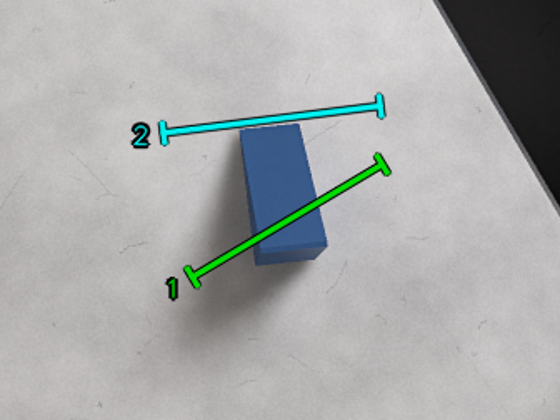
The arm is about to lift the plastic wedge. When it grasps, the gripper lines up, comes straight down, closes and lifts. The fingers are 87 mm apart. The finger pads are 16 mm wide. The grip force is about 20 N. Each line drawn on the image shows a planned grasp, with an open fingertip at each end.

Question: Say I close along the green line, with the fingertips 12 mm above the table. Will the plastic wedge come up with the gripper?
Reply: Yes.
